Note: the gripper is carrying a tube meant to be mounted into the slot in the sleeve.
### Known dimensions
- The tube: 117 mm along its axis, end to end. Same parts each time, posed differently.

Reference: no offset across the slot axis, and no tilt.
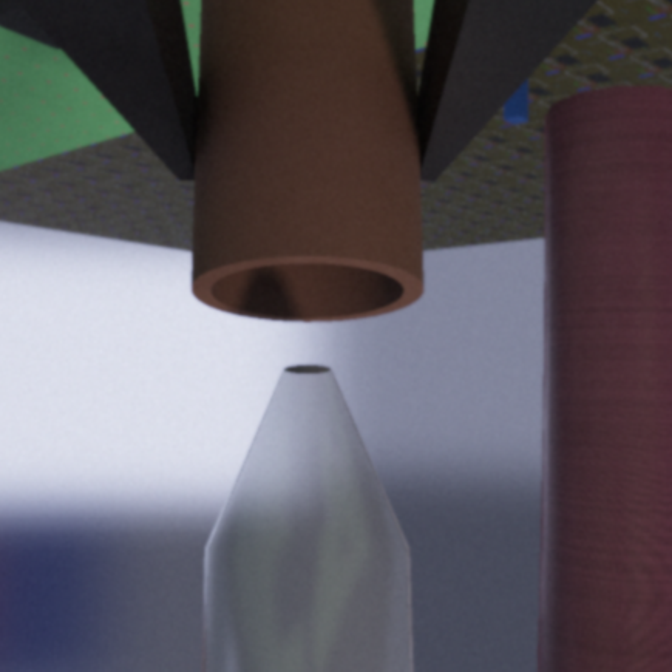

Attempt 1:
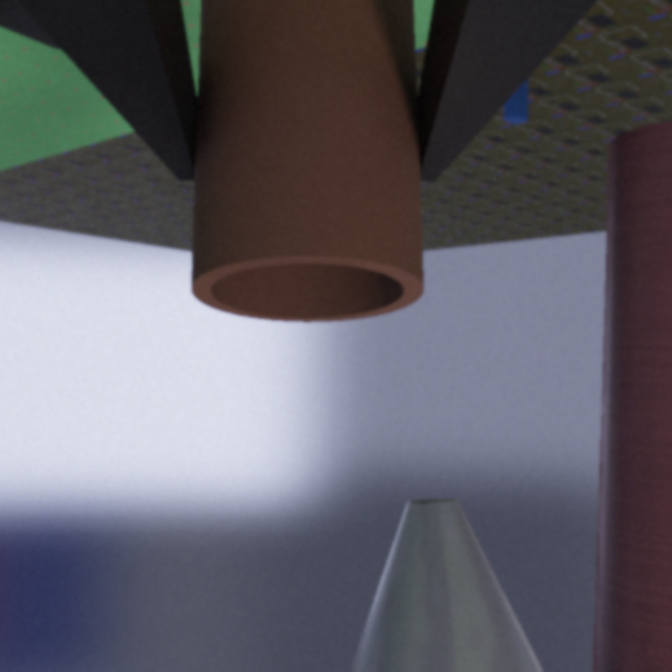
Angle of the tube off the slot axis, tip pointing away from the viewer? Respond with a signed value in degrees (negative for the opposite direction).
1.0
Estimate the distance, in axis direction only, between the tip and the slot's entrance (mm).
29.4 mm

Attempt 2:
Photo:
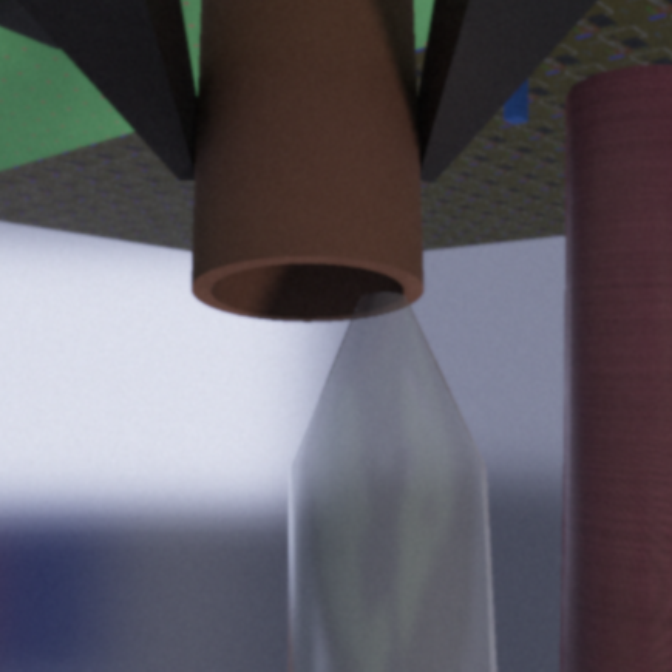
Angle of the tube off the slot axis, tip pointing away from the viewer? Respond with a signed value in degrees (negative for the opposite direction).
-0.1
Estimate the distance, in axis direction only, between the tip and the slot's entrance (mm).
0.2 mm
